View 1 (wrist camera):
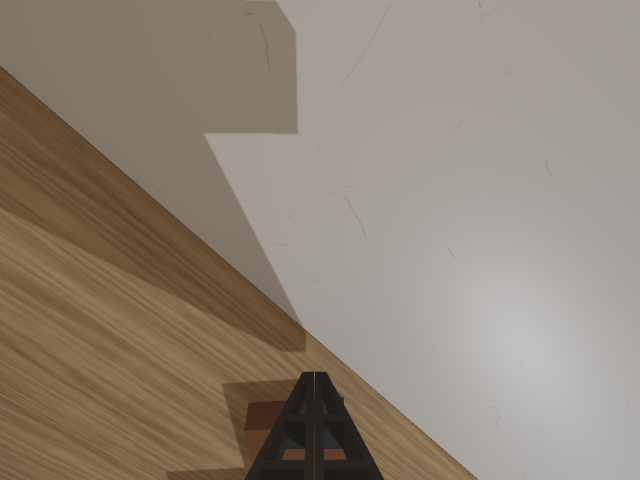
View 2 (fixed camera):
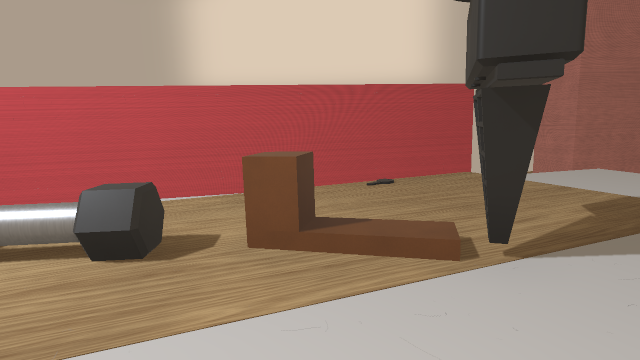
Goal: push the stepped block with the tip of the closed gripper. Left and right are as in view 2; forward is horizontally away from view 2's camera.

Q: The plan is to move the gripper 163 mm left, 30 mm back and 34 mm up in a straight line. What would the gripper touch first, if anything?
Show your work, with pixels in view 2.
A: Path of the gripper's tip: [497, 241] to [166, 200]
Height above the table: 9 mm to 43 mm
Nothing is in the way.
Answer: Nothing
